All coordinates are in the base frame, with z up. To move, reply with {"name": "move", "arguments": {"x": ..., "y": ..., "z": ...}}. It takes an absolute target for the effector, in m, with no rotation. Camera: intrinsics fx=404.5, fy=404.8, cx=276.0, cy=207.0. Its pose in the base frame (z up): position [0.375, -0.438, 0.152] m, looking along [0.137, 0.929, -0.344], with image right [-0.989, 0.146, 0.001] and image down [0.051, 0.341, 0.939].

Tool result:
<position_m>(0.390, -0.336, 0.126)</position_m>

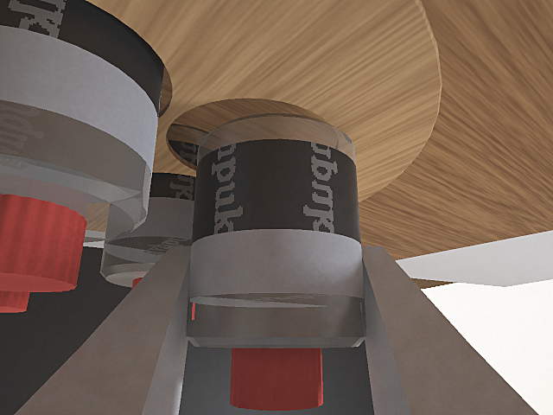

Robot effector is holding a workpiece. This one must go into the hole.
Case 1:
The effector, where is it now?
(0.390, -0.336, 0.126)
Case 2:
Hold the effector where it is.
{"name": "move", "arguments": {"x": 0.390, "y": -0.336, "z": 0.126}}
